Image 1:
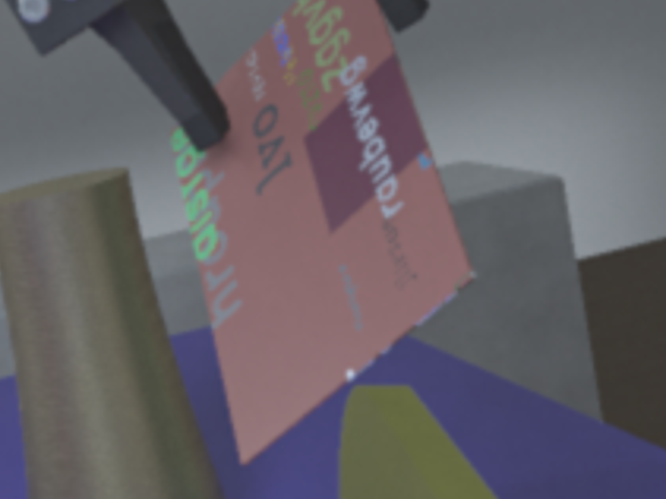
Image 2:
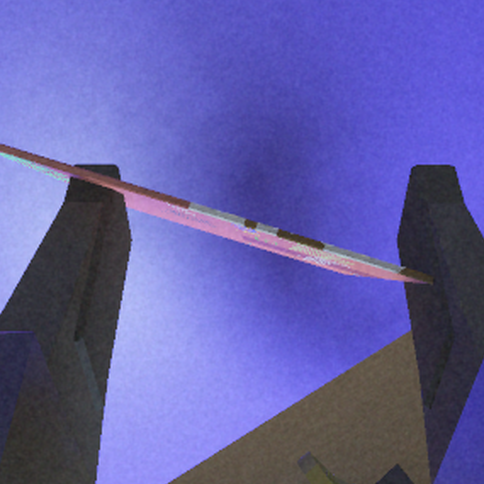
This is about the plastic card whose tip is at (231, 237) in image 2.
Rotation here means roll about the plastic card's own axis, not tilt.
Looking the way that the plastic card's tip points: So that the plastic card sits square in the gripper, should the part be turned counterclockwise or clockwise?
Counterclockwise
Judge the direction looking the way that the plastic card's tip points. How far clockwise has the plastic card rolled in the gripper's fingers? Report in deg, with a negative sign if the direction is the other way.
17
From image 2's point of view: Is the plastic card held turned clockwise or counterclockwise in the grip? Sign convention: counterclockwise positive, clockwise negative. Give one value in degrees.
-17
